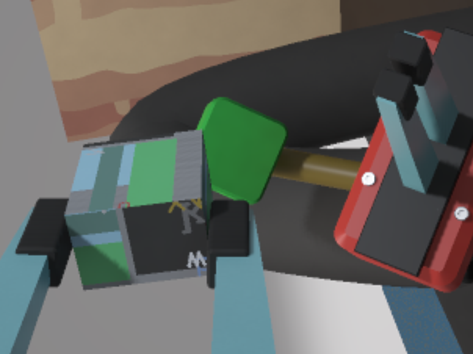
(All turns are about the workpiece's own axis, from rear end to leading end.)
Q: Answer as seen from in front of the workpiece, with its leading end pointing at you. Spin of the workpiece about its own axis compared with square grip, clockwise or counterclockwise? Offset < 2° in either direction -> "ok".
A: Clockwise

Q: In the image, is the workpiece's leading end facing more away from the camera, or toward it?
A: Away

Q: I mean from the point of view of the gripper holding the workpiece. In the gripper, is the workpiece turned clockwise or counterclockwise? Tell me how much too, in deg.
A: Counterclockwise, 8°

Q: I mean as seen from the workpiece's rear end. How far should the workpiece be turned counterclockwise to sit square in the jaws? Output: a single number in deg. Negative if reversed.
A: -8

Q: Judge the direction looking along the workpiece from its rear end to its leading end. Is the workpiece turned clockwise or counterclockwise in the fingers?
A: Counterclockwise
